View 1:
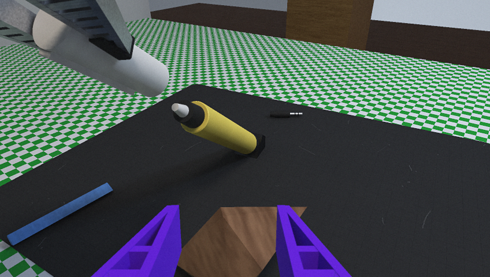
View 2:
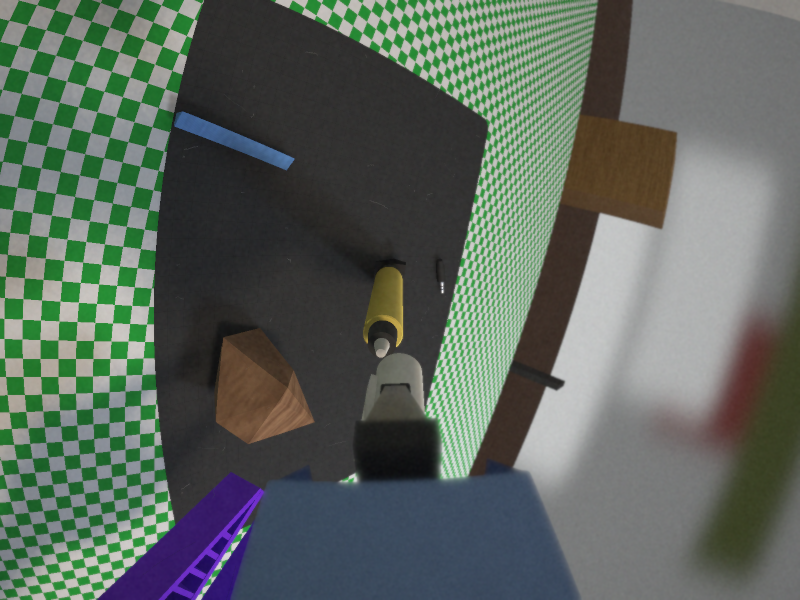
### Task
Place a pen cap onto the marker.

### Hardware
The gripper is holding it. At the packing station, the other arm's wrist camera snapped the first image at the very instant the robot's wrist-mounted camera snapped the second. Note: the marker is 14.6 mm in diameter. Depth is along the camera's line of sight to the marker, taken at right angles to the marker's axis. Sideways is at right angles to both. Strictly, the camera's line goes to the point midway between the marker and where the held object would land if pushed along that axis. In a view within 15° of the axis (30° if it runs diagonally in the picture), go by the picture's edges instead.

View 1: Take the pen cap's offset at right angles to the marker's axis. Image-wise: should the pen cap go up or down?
Down
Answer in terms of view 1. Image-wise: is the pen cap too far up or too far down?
Too far up
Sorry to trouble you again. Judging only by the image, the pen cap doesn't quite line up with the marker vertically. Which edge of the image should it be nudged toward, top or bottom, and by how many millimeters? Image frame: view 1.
Bottom, 7.1 mm
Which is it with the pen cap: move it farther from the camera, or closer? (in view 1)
Move it closer to the camera, 4.3 mm.
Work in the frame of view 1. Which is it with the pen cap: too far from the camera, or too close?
Too far from the camera, 4.3 mm.
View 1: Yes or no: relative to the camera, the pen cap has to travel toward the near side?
Yes
